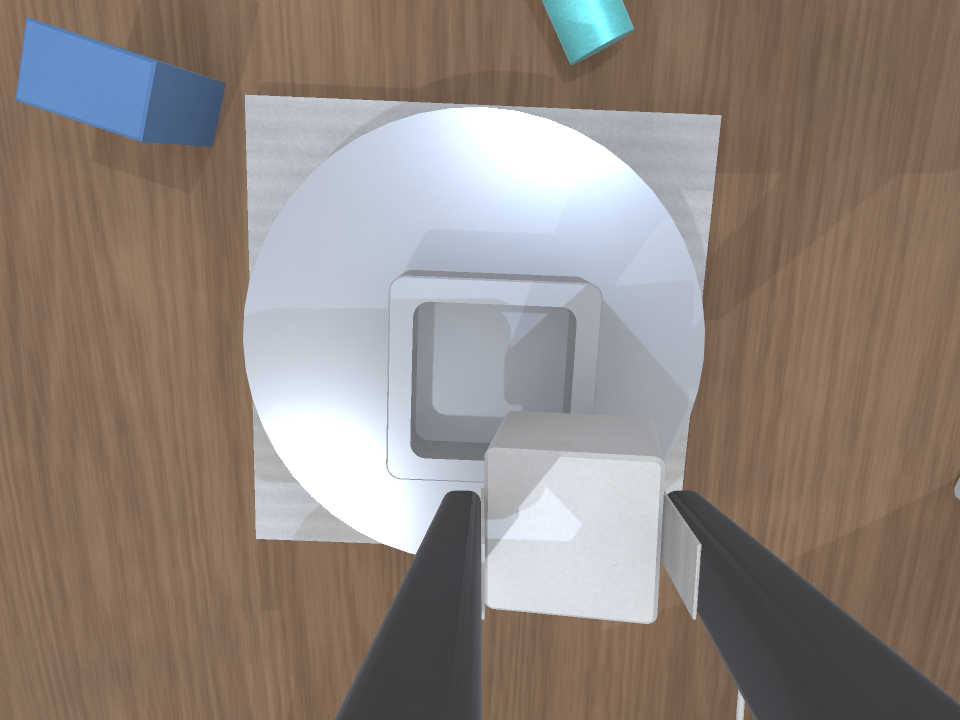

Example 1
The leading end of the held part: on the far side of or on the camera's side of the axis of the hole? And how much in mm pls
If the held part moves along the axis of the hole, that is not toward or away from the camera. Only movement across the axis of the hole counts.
Far side, 26 mm
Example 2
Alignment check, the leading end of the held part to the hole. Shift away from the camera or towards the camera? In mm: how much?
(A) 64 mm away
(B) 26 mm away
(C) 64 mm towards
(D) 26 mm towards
D
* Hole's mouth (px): (491, 384)
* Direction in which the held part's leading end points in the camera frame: [0.18, -0.18, 0.97]
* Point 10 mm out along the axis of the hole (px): (492, 395)
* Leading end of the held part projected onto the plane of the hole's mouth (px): (574, 478)
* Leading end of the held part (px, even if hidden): (576, 483)
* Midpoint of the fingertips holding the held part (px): (570, 519)
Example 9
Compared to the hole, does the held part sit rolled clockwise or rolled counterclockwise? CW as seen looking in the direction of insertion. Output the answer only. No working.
Counterclockwise
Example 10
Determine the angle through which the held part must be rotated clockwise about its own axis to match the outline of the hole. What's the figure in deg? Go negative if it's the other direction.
2.3
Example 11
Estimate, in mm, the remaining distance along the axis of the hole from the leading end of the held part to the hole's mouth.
Unclear when looking along the axis: probably 0 to 6 mm. A look from the side would help.
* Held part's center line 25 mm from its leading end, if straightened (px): (595, 533)
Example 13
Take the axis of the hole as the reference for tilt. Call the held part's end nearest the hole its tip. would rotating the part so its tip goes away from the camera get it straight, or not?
no
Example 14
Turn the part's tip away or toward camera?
toward
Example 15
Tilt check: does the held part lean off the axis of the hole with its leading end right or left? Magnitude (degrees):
Right, 9.6°
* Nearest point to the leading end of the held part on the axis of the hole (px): (492, 387)
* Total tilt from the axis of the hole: 10.2°
